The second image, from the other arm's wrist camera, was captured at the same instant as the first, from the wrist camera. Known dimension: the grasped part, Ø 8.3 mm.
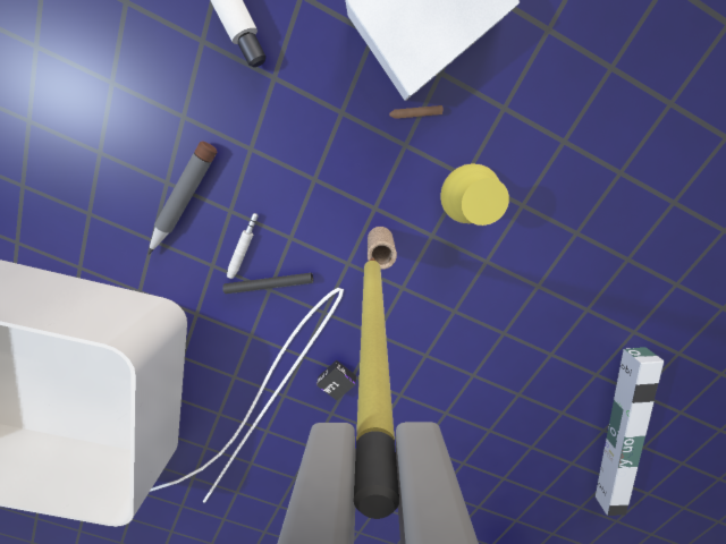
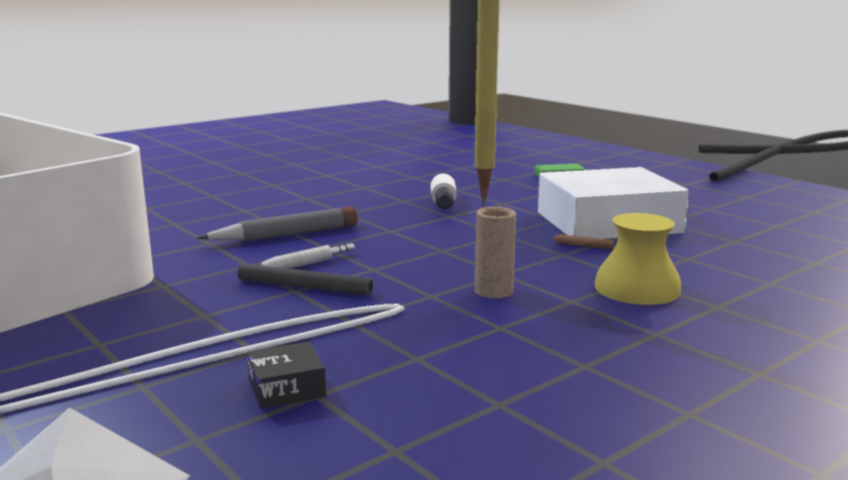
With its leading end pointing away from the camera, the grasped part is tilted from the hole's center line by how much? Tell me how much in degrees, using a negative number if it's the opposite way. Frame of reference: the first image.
0
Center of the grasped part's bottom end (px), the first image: [372, 257]
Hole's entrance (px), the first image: [381, 255]
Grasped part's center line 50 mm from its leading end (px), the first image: [372, 295]
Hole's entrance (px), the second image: [496, 212]
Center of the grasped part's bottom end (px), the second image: [483, 207]
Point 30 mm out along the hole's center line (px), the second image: [498, 141]
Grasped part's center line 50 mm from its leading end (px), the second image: [486, 87]
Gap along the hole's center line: 1.5 mm
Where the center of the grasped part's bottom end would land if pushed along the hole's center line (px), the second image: [483, 210]
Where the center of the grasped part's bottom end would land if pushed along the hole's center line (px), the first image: [372, 256]
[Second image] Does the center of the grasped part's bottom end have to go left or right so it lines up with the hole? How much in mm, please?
Right, 5.3 mm
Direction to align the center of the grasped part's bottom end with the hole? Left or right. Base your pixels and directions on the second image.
Right
